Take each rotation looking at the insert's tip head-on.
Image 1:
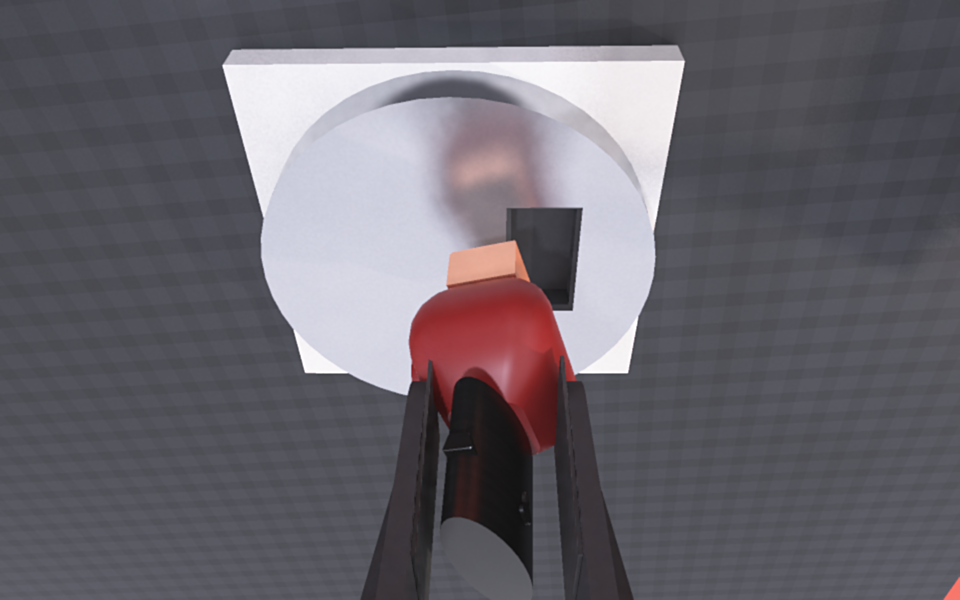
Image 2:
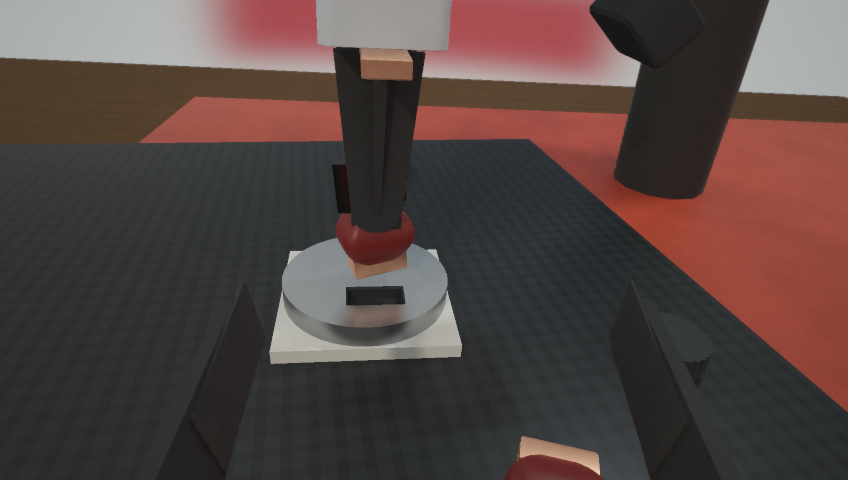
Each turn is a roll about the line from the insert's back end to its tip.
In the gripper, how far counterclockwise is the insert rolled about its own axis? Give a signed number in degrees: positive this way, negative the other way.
-16
